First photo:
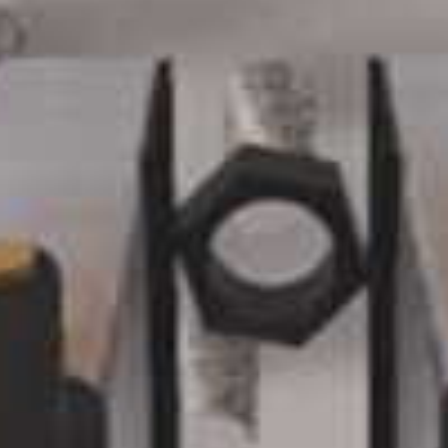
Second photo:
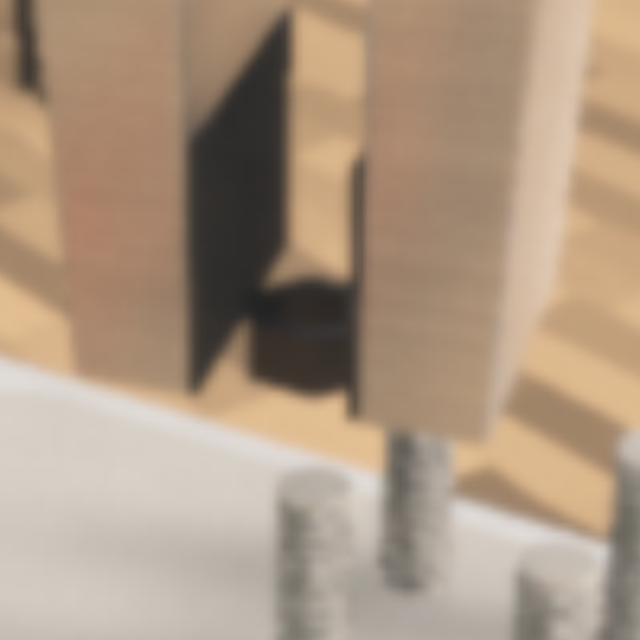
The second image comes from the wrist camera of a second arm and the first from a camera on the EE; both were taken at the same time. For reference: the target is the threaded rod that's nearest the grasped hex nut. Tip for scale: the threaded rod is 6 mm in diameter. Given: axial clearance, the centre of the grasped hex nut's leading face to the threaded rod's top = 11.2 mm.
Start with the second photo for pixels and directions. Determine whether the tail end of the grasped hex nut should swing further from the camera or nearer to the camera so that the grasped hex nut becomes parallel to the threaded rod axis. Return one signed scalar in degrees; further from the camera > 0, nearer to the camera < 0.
-3
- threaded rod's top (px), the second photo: [315, 484]
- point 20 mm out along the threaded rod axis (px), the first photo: [271, 303]
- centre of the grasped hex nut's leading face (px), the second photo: [312, 367]
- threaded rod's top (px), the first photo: [269, 189]
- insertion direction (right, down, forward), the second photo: [0.10, 0.87, 0.49]
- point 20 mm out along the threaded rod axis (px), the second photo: [320, 255]
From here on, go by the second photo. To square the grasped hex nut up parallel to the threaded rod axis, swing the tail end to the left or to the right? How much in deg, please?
left, 1°
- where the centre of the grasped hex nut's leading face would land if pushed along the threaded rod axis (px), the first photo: [270, 168]
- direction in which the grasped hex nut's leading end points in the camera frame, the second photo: [0.08, 0.89, 0.45]
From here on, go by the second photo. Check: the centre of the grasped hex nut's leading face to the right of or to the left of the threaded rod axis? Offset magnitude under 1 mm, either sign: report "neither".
neither
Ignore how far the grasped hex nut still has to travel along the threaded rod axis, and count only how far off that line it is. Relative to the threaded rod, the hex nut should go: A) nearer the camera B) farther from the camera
B
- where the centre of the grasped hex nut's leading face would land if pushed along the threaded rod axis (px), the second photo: [309, 493]
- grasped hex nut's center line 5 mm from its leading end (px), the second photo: [314, 307]
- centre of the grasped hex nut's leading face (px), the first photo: [271, 227]
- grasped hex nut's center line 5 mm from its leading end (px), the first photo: [272, 260]
